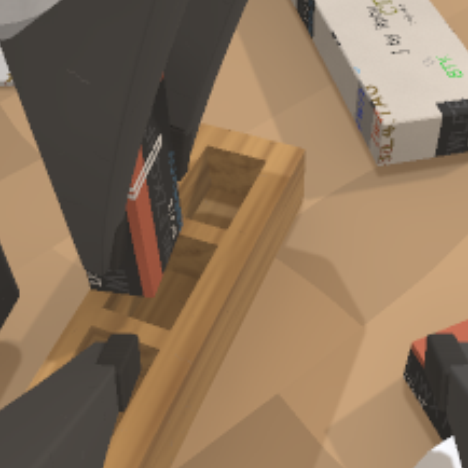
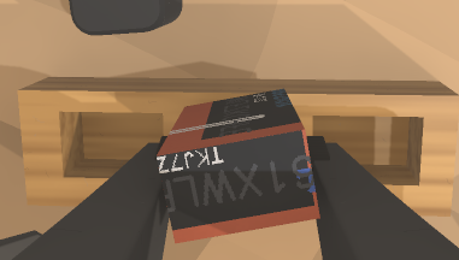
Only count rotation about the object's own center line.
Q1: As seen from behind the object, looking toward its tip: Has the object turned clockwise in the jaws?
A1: No
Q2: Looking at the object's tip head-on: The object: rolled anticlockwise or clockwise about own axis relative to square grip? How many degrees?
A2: 10 deg clockwise
